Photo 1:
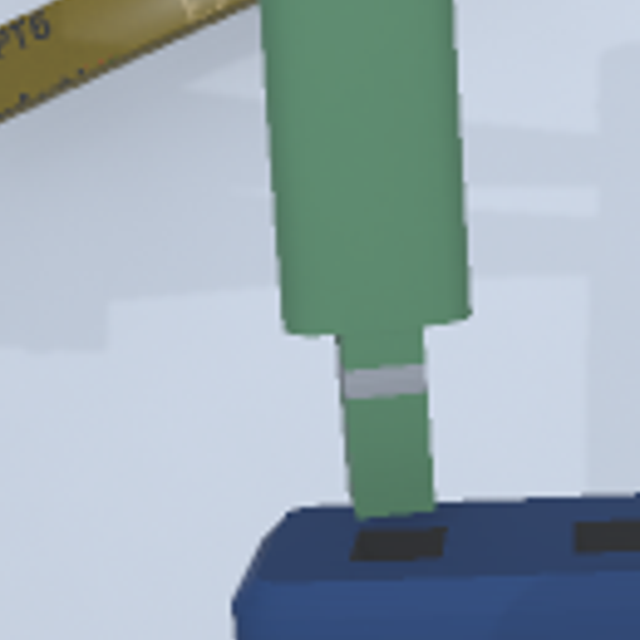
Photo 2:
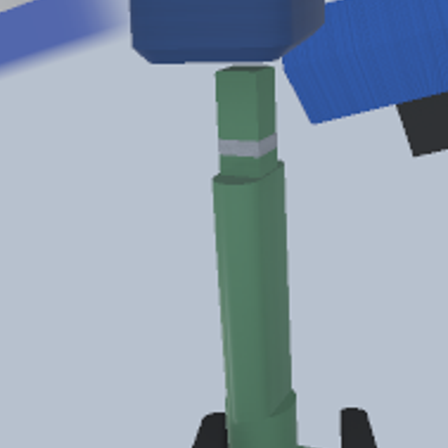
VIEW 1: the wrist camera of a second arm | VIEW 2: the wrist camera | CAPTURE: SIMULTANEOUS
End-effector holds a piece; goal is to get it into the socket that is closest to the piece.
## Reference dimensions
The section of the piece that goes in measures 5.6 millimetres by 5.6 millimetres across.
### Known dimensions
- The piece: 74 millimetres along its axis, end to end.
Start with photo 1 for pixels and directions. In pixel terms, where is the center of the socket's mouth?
(398, 544)
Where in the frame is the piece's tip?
(391, 503)
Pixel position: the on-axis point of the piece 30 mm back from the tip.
(361, 79)
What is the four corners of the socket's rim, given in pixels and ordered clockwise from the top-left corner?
(358, 530), (447, 527), (441, 559), (347, 562)
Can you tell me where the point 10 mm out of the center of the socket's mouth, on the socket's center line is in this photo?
(388, 406)
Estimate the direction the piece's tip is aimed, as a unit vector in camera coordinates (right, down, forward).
[0.05, 0.98, 0.17]
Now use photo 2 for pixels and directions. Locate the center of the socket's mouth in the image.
(218, 53)
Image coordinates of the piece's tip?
(244, 68)
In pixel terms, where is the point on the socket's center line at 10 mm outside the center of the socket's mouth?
(222, 130)
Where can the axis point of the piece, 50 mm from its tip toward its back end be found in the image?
(261, 414)
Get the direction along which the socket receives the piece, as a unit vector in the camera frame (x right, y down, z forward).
[-0.03, -0.97, -0.24]
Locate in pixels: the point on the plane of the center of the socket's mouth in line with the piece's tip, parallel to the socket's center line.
(244, 53)
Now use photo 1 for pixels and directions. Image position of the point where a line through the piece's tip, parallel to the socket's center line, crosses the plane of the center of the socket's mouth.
(393, 527)
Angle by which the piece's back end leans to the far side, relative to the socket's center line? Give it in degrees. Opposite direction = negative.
0
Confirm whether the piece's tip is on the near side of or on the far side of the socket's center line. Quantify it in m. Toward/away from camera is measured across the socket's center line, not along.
far side, 0.004 m
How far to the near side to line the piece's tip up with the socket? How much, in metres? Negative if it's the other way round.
0.004
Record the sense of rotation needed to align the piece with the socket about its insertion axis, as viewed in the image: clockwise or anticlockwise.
clockwise
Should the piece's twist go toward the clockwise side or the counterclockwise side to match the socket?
clockwise
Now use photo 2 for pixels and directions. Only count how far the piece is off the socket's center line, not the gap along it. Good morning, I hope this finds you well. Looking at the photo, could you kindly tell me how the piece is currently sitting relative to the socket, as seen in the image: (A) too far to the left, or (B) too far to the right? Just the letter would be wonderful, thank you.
B
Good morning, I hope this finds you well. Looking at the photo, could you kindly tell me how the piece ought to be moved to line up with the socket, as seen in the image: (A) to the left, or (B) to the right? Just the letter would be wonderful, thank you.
A
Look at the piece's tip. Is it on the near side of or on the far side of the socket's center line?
near side
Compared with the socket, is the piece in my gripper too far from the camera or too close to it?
It's too close to the camera.
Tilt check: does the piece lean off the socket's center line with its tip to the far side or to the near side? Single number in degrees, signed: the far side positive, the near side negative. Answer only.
0
